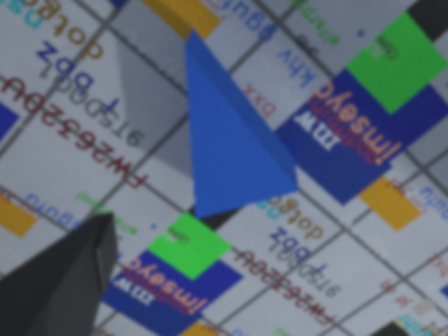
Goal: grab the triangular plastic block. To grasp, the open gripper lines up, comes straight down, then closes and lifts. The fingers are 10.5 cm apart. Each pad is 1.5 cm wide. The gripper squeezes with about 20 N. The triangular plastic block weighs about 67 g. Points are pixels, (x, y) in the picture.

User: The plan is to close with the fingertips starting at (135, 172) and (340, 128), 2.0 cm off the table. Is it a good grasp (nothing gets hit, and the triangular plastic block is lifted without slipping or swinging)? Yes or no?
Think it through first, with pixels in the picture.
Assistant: Way in: clear.
The fingers overlap it by 1.3 cm from their tips.
Width at the pads: 4.3 cm
Once gripped, the pads press on it about 20° from head-on.
Weight: about 67 g
Center of mass: (229, 143), 0.4 cm horizontally from the middle of where it's gripped
The pads can hold that.
Answer: Yes
